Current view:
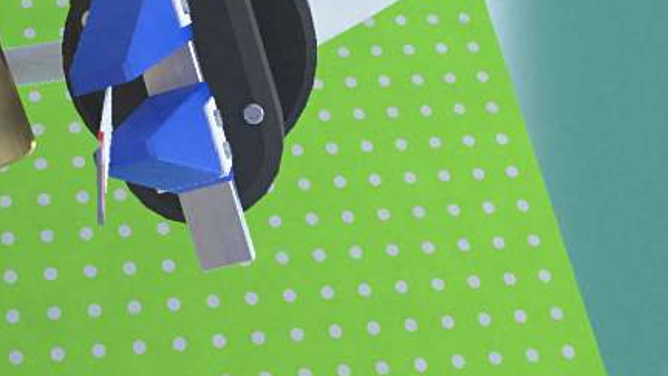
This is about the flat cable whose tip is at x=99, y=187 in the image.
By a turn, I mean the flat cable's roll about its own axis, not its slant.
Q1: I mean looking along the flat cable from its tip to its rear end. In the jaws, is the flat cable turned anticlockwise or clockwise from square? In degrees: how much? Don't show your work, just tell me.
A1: Clockwise, 16°
